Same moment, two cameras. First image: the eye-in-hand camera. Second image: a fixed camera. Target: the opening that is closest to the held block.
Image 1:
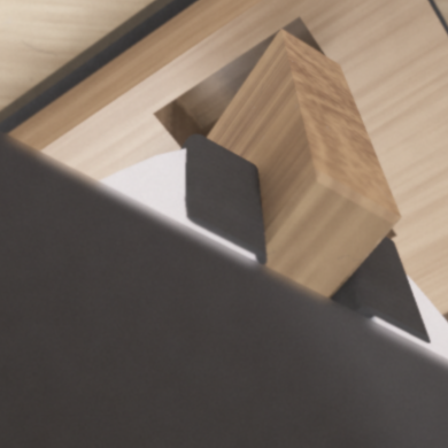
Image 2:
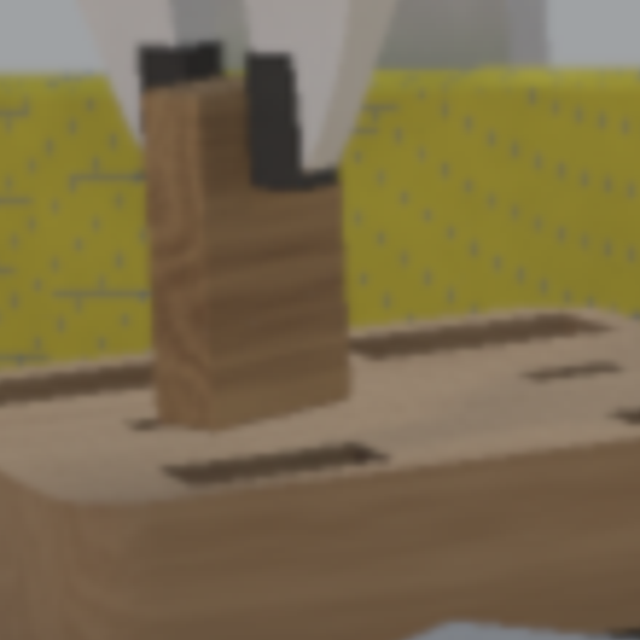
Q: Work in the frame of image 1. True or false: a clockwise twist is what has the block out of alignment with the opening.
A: False
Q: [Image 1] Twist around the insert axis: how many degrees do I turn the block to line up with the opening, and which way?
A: 23°, clockwise
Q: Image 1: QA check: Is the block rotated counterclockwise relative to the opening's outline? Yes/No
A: Yes
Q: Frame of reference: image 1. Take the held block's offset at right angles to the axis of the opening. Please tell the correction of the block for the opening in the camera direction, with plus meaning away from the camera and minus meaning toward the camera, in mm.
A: +0.6 mm
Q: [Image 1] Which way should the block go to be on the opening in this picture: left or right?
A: left
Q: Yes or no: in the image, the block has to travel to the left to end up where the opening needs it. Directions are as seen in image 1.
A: Yes
